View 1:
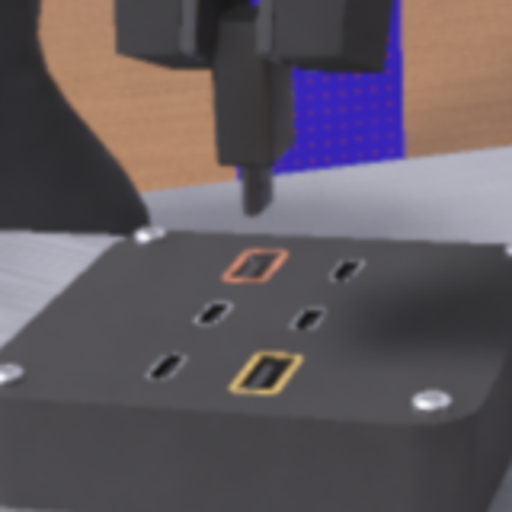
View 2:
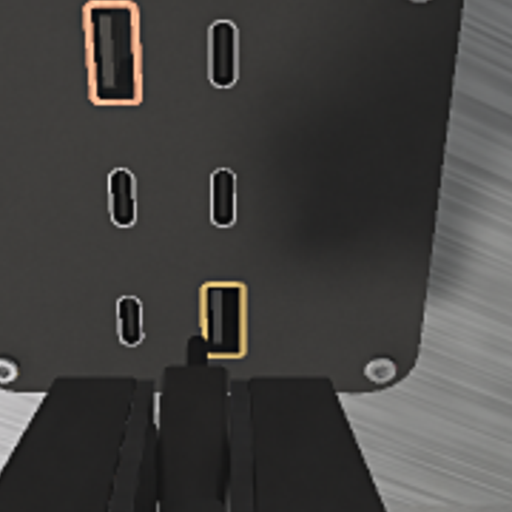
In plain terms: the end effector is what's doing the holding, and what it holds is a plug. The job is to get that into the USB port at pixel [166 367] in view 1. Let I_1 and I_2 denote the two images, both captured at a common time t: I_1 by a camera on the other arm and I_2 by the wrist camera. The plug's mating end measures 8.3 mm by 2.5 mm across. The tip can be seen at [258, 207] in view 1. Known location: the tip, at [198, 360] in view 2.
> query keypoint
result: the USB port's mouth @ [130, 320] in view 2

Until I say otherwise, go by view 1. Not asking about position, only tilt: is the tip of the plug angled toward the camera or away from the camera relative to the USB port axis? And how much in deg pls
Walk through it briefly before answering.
If it were straight, the plug would be seen about 73° from end-on
It's seen about 73° from end-on
Its tail end leans 73 - 73 = 0°
Final answer: 0 degrees
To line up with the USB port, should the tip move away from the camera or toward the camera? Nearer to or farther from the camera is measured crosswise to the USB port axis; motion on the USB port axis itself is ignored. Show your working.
View 1: tip at [258, 207], USB port at [166, 367]
View 2: tip at [198, 360], USB port at [130, 320]
Let g be the gap along the axis, d the offset away from view 1's camera, and s the offset to the right in view 1
s ≈ 12.8 mm
In view 1 it looks 19.7 mm out along the axis: 0.94 g + 0.35 d - 0.01 s = 19.7
In view 2 it looks 3.7 mm out along the axis: 0.65 g - 0.68 d - 0.34 s = 3.7
Solving: g = 18.8 mm, d = 6.1 mm
Final answer: toward
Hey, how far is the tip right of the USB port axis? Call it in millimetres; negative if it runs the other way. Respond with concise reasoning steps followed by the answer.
Tip at [258, 207], USB port at [166, 367]
Gap along the axis ≈ 18.8 mm
Pushed straight in, it lands at [264, 345]
Its miss has a component of 98.8 px right
Scale that way ≈ 7.72 px/mm
Offset = 98.8 / 7.72 = 12.8 mm
Final answer: 12.8
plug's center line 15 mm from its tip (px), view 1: [253, 93]
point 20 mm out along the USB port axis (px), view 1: [157, 218]
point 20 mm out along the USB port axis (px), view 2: [116, 425]
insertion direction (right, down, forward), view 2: [0.00, -0.50, 0.87]
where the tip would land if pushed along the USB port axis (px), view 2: [201, 266]
